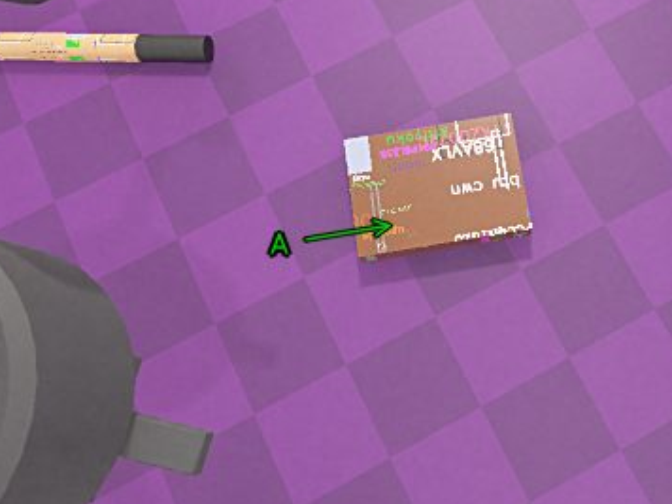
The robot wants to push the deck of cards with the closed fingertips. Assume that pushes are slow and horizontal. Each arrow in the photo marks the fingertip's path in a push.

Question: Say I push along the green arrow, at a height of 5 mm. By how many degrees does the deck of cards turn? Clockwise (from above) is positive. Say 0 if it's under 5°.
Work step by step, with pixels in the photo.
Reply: The push goes from (306, 239) to (389, 225).
In the photo, it goes mostly right.
The center of mass is at (438, 187).
The push's line passes below the center of mass.
Pushing right, below the center of mass, turns it counterclockwise.
Answer: -8
